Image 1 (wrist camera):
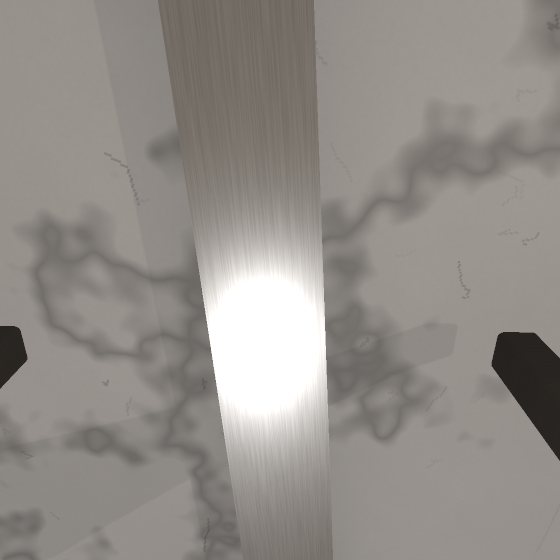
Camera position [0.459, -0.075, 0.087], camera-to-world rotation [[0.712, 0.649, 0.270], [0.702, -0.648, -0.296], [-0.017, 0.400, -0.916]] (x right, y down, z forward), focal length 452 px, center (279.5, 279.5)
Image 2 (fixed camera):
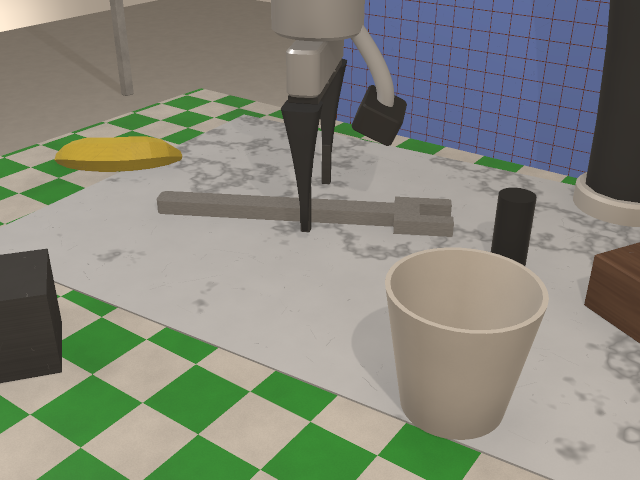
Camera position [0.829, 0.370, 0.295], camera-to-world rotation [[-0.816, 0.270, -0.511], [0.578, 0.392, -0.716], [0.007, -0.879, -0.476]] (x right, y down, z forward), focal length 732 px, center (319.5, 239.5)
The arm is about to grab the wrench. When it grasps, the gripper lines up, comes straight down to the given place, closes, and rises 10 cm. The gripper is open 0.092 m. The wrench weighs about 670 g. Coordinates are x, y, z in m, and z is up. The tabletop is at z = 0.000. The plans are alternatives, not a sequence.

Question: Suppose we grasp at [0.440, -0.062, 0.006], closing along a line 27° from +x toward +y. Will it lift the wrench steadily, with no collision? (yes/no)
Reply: no

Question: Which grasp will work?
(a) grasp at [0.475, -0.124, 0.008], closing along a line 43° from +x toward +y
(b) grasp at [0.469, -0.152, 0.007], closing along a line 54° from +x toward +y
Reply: (a)

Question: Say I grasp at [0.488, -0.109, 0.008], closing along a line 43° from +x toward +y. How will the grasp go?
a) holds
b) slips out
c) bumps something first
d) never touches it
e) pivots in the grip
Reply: a

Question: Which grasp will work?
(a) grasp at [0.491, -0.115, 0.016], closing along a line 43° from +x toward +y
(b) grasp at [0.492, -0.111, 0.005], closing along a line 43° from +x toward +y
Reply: (b)

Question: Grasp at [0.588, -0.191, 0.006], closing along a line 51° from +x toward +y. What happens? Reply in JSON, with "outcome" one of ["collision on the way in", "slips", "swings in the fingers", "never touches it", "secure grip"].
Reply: {"outcome": "swings in the fingers"}

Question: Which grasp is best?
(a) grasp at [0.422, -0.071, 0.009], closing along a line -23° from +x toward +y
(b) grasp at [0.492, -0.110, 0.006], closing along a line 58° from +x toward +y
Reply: (b)

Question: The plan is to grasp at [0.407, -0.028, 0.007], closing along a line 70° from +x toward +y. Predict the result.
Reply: It swings in the fingers, since they grip too far from its center of mass.

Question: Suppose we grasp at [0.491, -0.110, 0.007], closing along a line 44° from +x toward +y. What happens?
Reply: It's held firmly, and lifts cleanly.

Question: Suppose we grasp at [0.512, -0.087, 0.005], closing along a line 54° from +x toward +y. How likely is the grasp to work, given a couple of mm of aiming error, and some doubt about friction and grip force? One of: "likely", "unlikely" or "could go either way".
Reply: likely
